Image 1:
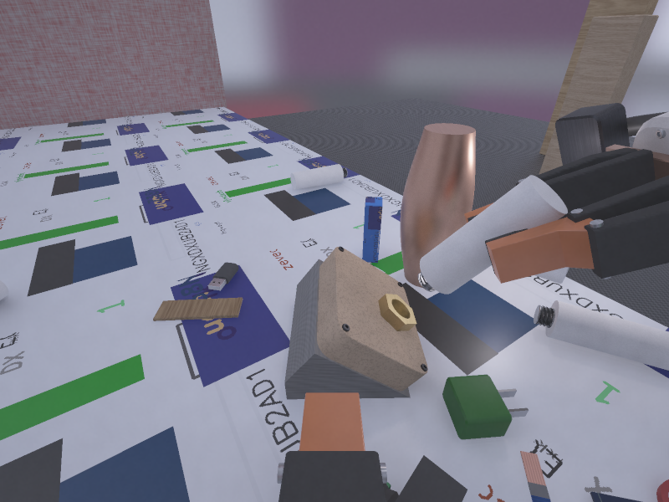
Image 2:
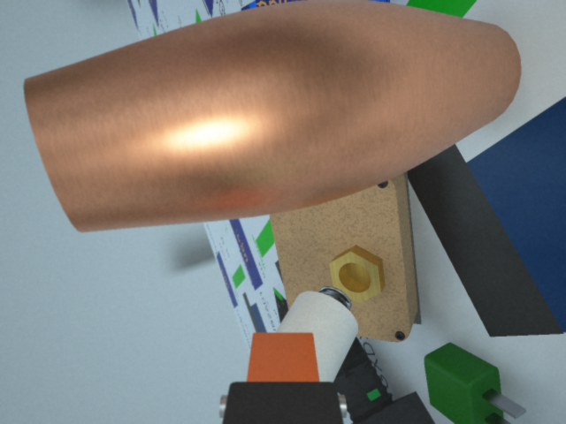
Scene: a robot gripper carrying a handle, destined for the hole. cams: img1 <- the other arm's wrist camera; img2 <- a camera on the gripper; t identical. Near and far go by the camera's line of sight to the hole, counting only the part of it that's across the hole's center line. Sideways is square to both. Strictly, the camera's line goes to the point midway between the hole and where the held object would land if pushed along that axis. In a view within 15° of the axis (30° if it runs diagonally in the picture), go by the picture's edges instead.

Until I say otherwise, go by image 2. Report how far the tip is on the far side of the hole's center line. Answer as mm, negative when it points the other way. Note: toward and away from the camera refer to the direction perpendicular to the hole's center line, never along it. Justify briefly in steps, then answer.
Image 2: tip at [335, 298], hole at [354, 277]
Image 1: tip at [426, 282], hole at [401, 308]
Let g be the gap along the axis, d the offset away from image 2's camera, and s the offset to the right in image 2
s ≈ -1.7 mm
In image 2 it looks 12.3 mm out along the axis: 0.57 g + 0.82 d + 0.01 s = 12.3
In image 1 it looks 24.7 mm out along the axis: 0.91 g - 0.42 d + 0.01 s = 24.7
Solving: g = 25.8 mm, d = -2.9 mm
Final answer: -2.9

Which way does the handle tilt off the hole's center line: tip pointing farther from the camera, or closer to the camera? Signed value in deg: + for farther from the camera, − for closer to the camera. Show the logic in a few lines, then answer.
Tip at [335, 298]
10 mm back along its center line: [326, 315]
If it were straight, that would be at [326, 310]
The difference has a component of 4.8 px farther from the camera
At about 1.77 px/mm, that's 4.8 / 1.77 = 2.7 mm
Its tail end leans asin(2.7 / 10) = 16° that way, so its tip points closer to the camera
Final answer: -16

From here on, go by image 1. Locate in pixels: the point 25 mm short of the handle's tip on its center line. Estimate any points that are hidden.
[453, 262]

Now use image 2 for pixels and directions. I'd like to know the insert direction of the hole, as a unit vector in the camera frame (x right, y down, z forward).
[0.49, -0.32, 0.81]

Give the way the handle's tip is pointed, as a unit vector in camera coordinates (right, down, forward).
[0.50, -0.57, 0.66]

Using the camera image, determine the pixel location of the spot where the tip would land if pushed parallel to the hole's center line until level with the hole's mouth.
[354, 271]

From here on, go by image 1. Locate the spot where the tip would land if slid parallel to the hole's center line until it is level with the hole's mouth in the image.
[400, 305]

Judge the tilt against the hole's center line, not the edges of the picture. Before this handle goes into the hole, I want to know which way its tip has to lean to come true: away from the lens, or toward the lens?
Toward the lens

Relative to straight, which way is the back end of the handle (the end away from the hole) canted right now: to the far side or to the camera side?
Camera side
